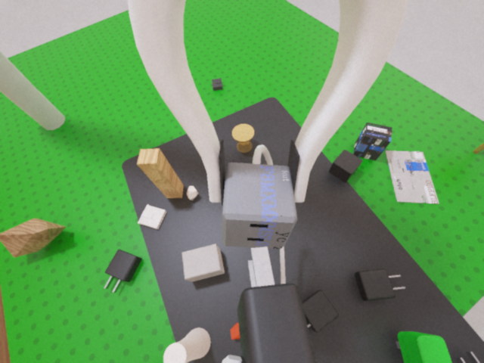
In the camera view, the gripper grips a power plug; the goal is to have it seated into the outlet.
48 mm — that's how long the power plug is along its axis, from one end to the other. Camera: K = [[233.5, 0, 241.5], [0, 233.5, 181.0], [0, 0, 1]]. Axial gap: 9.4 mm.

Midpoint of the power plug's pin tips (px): [256, 253]
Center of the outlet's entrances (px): [257, 233]
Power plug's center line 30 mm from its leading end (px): [271, 342]
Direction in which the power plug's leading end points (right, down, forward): [-0.12, -0.77, 0.62]
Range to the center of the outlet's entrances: 10.4 cm
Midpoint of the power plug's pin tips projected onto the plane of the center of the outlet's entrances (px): [256, 232]
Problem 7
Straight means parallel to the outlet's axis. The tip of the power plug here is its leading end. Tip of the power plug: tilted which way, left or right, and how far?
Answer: 7.9° to the left
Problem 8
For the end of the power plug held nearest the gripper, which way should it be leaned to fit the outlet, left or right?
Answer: left
